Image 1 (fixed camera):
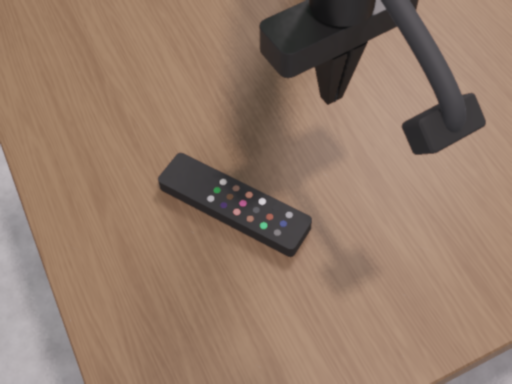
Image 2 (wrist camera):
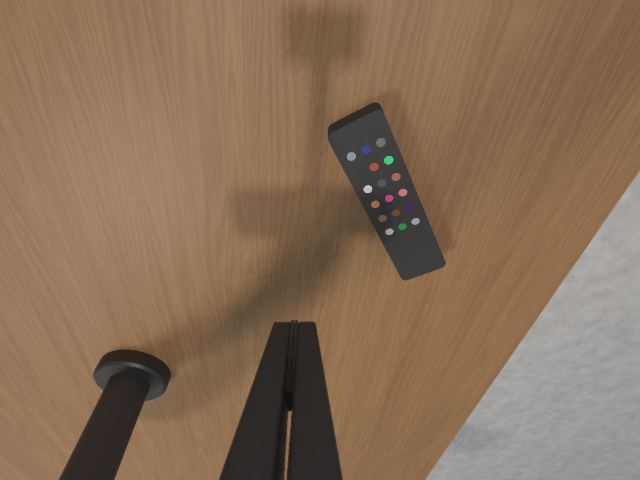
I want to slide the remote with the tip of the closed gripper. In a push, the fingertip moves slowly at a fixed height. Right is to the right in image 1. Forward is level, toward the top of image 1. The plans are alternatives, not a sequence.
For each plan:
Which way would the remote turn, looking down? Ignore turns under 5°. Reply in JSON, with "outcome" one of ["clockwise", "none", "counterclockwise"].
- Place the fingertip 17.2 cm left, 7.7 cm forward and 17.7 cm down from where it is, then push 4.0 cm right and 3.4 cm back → {"outcome": "none"}
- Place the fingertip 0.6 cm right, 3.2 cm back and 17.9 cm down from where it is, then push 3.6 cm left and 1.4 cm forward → {"outcome": "none"}
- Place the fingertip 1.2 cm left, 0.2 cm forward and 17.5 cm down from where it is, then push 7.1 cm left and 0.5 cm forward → {"outcome": "clockwise"}
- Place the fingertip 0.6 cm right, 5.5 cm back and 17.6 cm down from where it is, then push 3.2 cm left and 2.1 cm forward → {"outcome": "none"}
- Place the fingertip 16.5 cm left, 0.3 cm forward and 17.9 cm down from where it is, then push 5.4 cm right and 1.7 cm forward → {"outcome": "clockwise"}
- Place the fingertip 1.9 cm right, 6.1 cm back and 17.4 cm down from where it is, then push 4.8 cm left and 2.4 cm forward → {"outcome": "none"}
